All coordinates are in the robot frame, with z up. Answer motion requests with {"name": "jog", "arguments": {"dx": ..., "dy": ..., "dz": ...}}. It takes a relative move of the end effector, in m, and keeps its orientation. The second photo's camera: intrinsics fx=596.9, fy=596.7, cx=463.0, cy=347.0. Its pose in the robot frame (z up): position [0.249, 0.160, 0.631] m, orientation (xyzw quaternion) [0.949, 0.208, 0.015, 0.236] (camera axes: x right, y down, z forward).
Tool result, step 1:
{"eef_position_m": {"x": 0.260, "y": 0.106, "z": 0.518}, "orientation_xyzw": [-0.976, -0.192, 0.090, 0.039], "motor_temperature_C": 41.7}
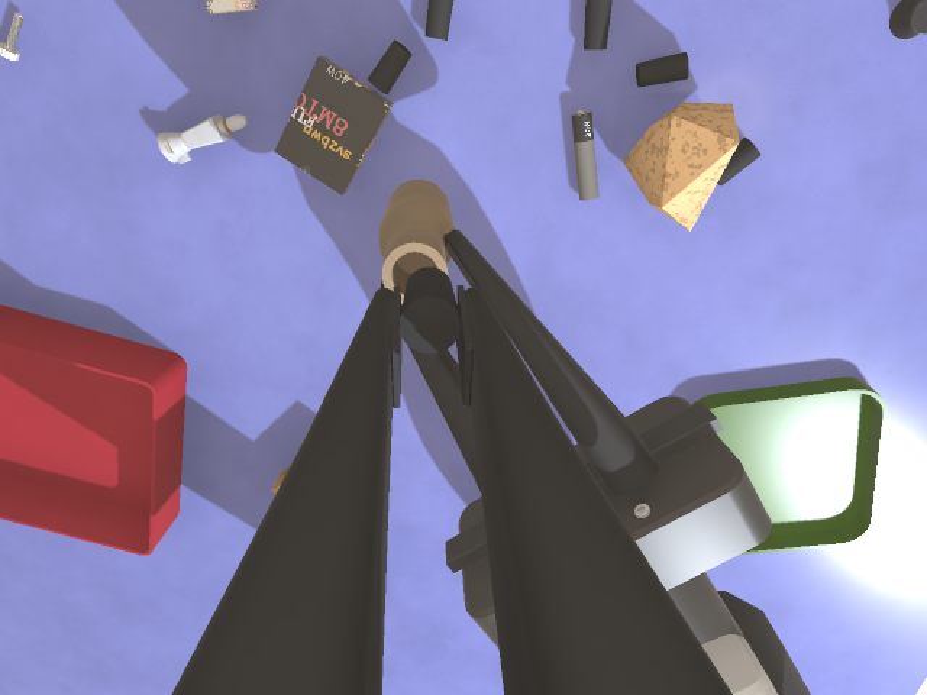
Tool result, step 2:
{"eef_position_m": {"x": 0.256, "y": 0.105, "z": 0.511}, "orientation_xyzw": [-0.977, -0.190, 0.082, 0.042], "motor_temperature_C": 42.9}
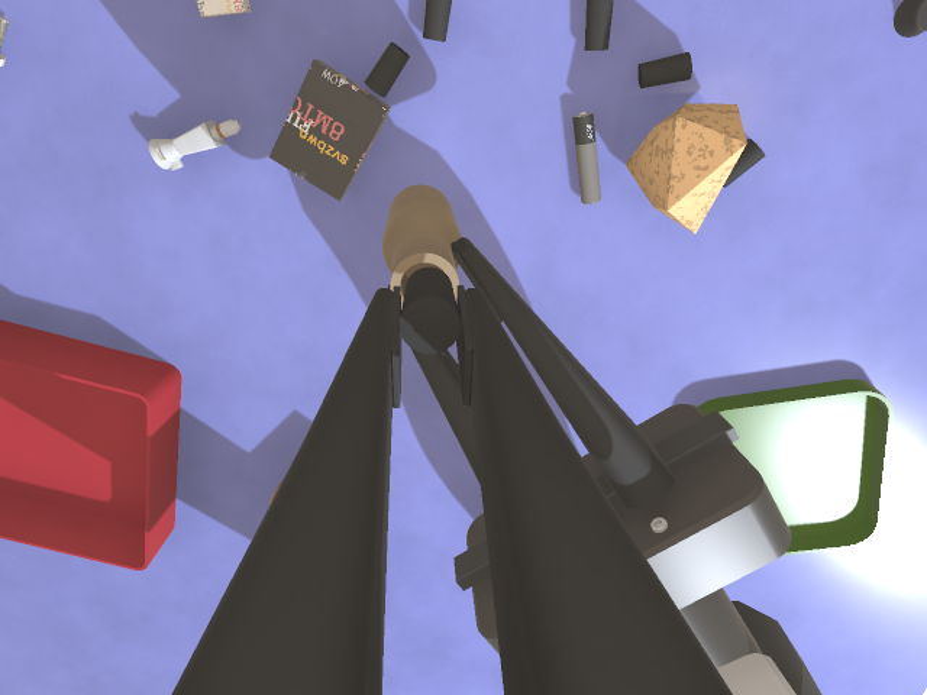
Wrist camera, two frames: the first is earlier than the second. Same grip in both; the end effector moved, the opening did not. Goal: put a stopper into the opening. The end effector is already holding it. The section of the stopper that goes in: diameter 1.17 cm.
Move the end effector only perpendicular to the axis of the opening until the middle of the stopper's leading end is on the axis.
{"name": "jog", "arguments": {"dx": 0.000, "dy": -0.002, "dz": 0.000}}

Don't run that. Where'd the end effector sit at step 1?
{"x": 0.260, "y": 0.106, "z": 0.518}

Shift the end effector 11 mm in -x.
{"name": "jog", "arguments": {"dx": -0.011, "dy": 0.000, "dz": 0.000}}
